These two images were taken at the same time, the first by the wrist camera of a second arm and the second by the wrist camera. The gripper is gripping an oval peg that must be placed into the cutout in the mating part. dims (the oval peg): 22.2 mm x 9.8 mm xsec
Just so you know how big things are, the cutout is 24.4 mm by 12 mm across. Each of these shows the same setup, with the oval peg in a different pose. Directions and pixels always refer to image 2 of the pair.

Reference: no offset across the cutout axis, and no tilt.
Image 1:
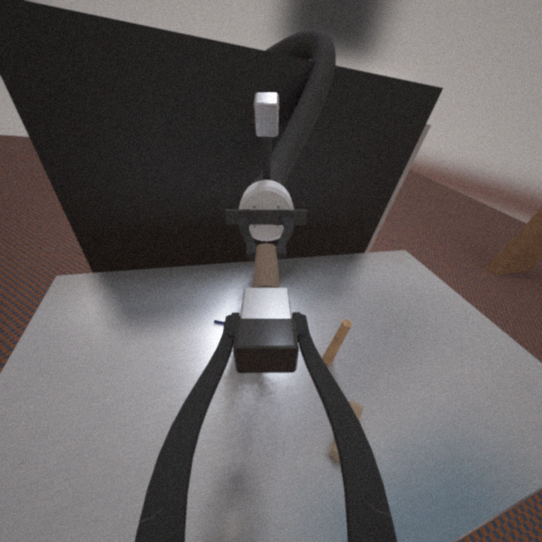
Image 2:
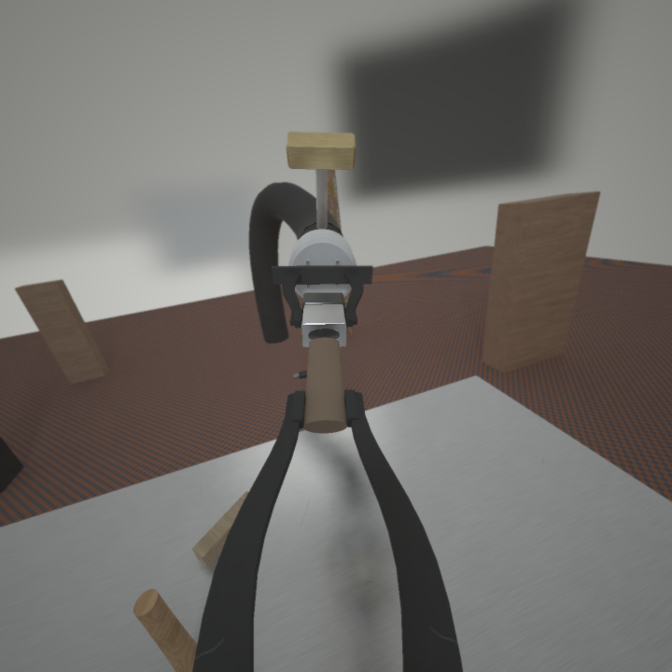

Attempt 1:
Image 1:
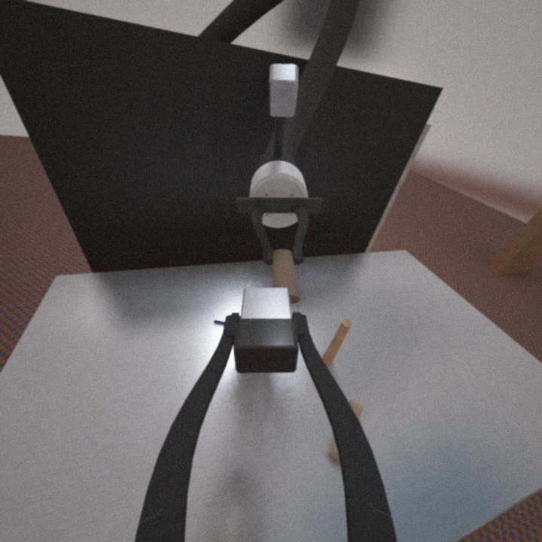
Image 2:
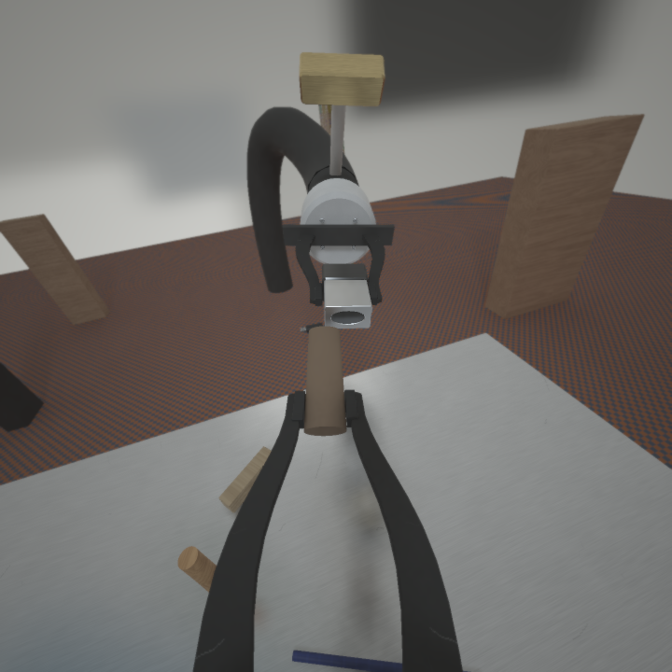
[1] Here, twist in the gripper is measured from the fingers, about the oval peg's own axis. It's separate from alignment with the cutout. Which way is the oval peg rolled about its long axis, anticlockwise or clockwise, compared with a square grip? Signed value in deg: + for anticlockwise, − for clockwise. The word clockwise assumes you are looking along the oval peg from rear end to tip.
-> 0.0

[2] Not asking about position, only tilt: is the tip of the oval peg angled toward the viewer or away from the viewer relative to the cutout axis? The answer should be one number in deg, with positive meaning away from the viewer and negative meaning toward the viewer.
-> +1.2

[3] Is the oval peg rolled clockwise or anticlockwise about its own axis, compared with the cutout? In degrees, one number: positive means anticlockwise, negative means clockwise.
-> 0.0

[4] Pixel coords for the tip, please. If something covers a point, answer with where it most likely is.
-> [324, 331]

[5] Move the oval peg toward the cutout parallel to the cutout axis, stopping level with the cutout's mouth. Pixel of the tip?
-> [324, 325]
